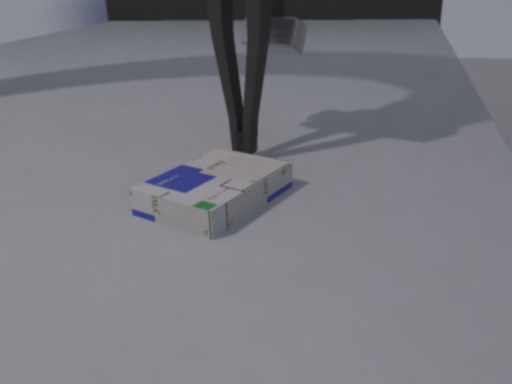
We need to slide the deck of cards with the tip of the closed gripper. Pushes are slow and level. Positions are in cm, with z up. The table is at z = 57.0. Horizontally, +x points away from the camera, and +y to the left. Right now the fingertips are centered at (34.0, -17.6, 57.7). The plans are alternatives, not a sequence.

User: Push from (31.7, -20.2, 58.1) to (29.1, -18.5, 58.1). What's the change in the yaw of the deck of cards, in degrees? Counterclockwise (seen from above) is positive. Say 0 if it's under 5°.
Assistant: 0

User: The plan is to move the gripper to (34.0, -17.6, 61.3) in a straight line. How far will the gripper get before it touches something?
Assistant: All the way

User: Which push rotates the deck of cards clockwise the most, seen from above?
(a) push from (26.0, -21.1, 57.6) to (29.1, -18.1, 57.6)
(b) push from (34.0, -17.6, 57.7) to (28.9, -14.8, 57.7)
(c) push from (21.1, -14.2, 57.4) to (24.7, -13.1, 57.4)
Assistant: (c)

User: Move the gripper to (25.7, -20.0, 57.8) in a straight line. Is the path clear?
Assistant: No

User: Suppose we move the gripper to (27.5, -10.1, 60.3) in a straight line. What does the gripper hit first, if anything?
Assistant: The deck of cards

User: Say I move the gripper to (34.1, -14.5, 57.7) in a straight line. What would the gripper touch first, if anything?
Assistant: Nothing

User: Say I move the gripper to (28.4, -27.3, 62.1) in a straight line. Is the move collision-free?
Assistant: Yes
